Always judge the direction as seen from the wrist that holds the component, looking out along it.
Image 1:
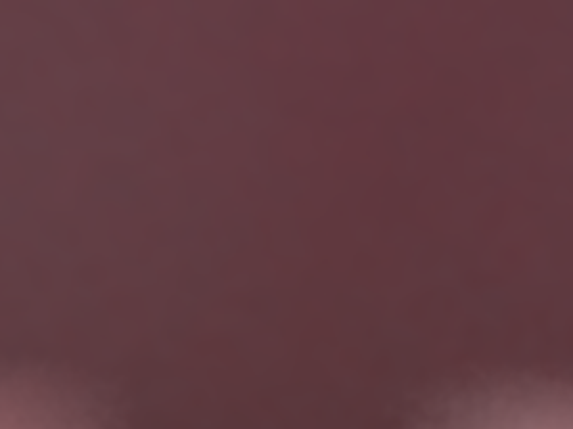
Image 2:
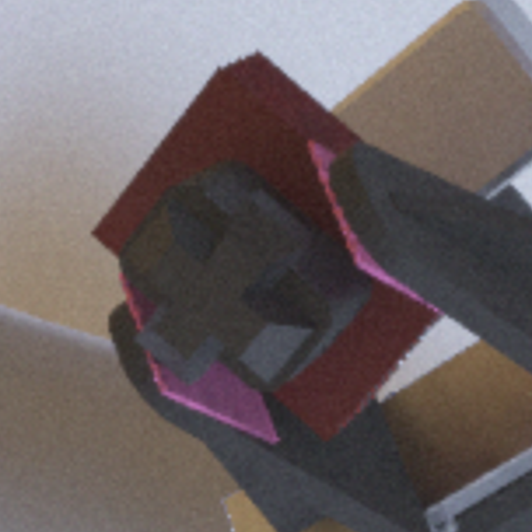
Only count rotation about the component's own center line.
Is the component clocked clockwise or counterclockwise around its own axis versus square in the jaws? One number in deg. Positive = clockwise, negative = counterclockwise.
16
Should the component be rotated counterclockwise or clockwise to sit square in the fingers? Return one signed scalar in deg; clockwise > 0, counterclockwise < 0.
-16
